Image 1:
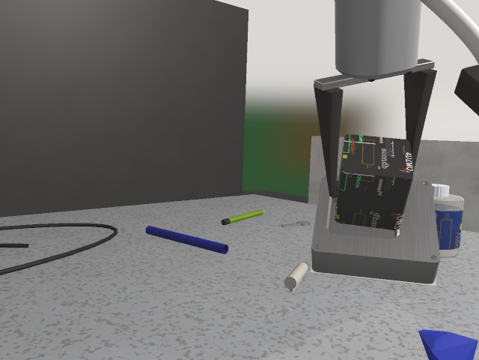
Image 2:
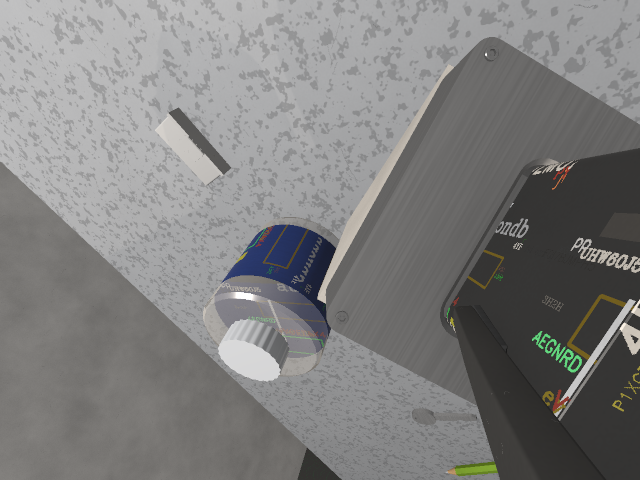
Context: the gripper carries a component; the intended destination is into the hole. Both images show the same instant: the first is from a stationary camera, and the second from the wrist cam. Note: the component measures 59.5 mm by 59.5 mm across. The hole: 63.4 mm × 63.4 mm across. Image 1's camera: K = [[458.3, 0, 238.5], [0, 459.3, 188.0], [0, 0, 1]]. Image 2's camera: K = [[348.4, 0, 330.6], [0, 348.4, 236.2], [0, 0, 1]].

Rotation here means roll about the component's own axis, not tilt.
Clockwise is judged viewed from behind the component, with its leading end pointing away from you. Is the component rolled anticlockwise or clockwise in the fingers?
clockwise
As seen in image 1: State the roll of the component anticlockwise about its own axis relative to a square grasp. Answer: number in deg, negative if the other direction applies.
-32
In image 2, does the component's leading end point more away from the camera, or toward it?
away
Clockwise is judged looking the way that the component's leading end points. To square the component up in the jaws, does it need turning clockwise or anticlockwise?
anticlockwise
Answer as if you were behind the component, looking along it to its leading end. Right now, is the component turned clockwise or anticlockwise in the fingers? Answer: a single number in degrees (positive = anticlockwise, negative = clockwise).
-32
